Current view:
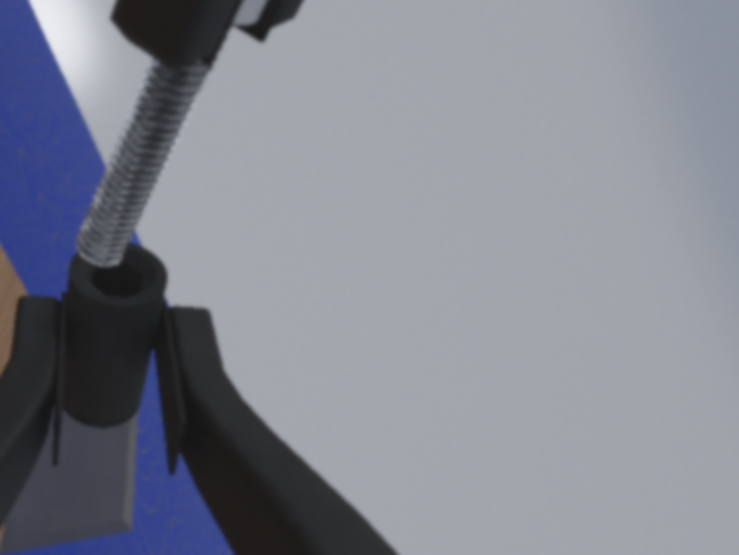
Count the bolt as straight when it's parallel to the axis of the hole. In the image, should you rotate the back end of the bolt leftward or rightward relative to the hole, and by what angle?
Leftward, 13°

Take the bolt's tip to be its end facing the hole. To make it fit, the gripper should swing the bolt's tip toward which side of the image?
Right

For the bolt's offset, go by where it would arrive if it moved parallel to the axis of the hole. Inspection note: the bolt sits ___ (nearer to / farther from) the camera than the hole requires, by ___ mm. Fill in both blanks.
Nearer to, 4 mm

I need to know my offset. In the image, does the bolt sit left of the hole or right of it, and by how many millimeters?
Left of it, 4 mm

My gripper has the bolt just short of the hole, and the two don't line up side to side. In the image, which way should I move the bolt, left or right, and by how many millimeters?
Right, 4 mm
